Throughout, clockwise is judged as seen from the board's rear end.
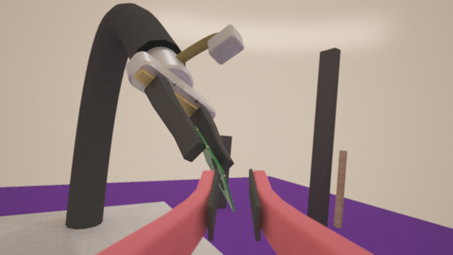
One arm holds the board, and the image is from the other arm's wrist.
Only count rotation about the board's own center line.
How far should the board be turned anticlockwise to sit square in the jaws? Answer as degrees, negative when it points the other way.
-32
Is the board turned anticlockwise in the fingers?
Yes
